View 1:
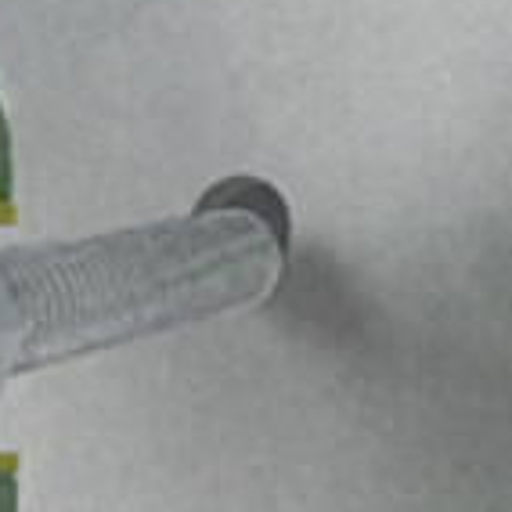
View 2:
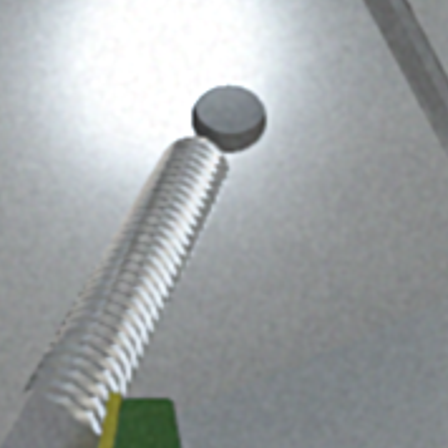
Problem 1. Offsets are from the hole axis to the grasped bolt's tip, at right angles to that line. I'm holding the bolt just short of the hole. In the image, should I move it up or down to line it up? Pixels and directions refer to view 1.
up
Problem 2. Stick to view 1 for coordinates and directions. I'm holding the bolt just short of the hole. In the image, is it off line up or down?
down
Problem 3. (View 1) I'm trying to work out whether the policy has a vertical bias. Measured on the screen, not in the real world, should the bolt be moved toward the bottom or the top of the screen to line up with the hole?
Top
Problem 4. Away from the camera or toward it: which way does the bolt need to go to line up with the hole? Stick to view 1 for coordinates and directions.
away
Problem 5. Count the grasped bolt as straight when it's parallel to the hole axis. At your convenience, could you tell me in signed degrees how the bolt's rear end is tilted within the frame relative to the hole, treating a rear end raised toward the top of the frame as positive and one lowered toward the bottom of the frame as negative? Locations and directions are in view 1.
-10.2°
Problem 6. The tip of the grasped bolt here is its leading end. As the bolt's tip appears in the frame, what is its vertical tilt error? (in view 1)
Tip tilted up
